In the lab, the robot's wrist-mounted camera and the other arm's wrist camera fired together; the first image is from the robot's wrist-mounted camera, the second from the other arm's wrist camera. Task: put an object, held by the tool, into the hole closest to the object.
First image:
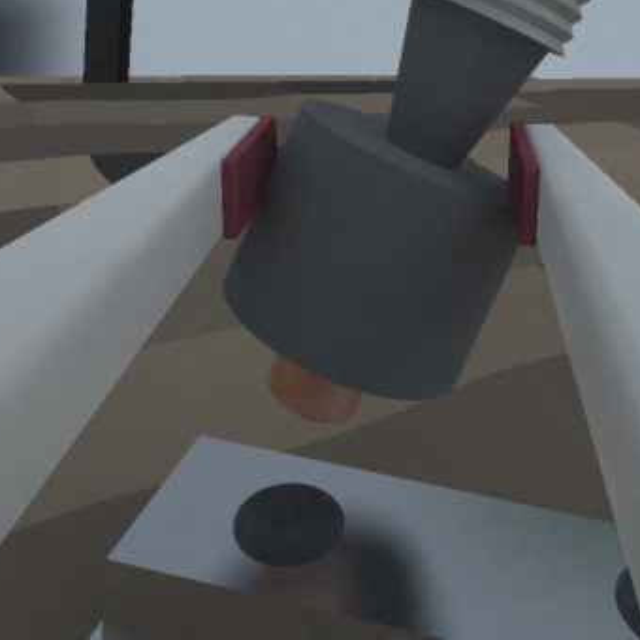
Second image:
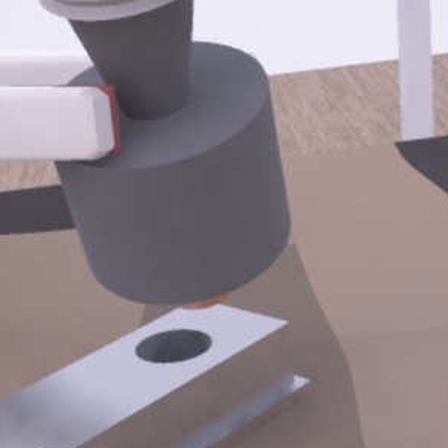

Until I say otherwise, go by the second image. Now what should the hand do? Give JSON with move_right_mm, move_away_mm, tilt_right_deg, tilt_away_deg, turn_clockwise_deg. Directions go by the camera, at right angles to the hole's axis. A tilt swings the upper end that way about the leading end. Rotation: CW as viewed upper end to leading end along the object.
{"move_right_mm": -8.3, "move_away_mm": 6.7, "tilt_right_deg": 5, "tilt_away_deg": 18, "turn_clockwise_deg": 0}
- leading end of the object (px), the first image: (310, 394)
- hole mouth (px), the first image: (289, 522)
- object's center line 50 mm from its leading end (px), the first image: (423, 146)
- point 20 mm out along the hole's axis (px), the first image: (300, 417)
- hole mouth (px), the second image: (173, 345)
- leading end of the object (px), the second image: (200, 285)
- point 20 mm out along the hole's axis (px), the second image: (162, 269)
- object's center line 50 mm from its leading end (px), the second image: (153, 95)
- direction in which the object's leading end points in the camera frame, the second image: [0.17, 0.69, 0.71]
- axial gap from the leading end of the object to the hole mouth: 0.0173 m
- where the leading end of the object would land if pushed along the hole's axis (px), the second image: (209, 352)
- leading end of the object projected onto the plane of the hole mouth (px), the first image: (302, 479)

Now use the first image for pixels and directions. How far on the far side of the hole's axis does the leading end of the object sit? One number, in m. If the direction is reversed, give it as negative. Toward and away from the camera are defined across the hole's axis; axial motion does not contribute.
0.0106
